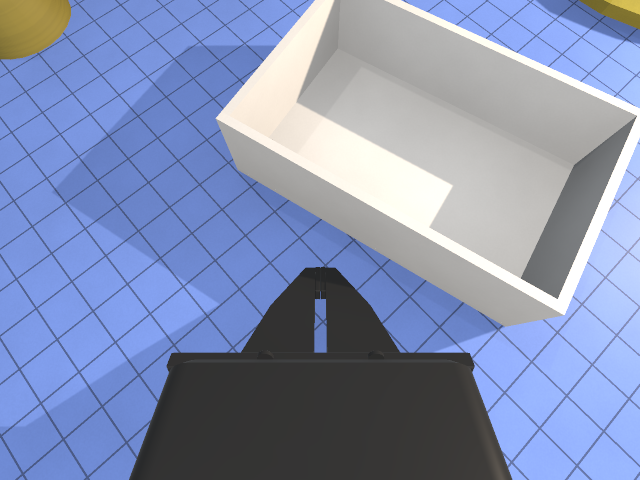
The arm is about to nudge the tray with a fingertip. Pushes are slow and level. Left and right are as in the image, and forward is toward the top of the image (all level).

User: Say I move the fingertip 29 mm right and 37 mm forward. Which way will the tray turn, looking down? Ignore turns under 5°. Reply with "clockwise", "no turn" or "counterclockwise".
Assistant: no turn

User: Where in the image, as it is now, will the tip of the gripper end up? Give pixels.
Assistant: [382, 193]

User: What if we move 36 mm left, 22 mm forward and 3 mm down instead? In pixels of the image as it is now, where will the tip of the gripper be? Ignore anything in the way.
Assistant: [242, 225]

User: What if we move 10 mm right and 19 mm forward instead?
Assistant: [341, 229]
